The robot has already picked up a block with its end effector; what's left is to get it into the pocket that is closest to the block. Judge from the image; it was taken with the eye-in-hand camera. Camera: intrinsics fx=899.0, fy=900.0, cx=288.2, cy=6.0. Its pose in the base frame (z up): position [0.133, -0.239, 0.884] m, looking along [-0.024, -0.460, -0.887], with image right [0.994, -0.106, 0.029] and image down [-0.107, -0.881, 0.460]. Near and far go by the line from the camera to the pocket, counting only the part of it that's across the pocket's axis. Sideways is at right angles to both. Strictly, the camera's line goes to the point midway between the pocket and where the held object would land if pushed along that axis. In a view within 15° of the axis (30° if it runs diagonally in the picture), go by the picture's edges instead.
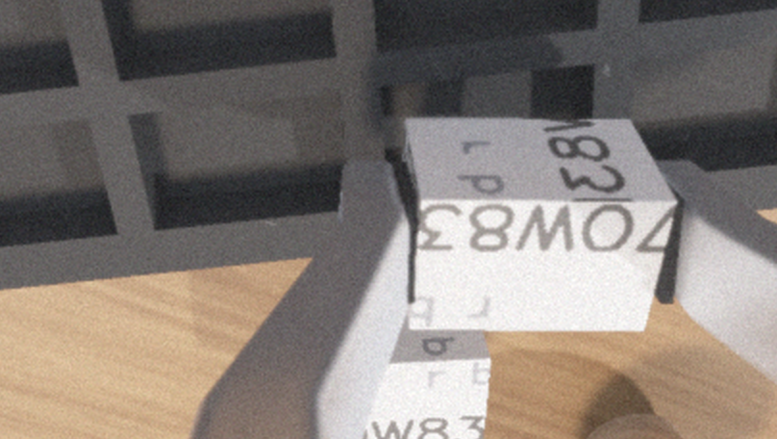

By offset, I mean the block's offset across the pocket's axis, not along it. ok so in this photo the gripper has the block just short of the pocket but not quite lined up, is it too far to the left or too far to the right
too far to the right
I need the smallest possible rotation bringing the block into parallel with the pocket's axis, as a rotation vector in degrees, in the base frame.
[0, 2, 0]
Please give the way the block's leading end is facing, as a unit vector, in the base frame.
[0.03, 0.00, -1.00]
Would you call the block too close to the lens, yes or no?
No
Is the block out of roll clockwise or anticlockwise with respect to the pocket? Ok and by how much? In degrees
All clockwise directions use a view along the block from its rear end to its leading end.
7° clockwise
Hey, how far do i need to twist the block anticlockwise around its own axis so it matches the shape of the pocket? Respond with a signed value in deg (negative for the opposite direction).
7
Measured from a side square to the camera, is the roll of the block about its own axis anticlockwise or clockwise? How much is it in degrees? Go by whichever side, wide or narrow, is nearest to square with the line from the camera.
21° clockwise
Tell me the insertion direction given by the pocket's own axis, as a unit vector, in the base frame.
[0.00, 0.00, -1.00]
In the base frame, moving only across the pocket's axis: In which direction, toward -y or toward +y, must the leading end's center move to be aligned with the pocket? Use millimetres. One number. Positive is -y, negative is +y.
-1.0
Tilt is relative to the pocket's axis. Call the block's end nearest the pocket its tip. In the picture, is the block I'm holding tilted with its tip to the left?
No
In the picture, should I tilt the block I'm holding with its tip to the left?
Yes
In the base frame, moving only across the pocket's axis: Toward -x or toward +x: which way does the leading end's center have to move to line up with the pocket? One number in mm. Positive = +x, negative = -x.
-1.0
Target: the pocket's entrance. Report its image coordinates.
(487, 137)
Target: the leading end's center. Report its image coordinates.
(508, 181)
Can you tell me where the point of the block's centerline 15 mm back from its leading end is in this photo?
(526, 235)
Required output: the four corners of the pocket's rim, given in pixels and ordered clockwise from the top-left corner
(379, 87), (595, 63), (588, 184), (388, 206)
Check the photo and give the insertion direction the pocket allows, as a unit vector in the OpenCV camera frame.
[-0.03, -0.46, 0.89]
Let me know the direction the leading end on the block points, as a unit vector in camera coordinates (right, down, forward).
[0.00, -0.46, 0.89]
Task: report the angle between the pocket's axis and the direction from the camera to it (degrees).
38
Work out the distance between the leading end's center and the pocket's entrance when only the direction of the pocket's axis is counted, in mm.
12.9
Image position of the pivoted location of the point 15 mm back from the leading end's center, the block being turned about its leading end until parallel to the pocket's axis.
(529, 234)
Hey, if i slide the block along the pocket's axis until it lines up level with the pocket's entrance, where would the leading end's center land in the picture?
(492, 141)
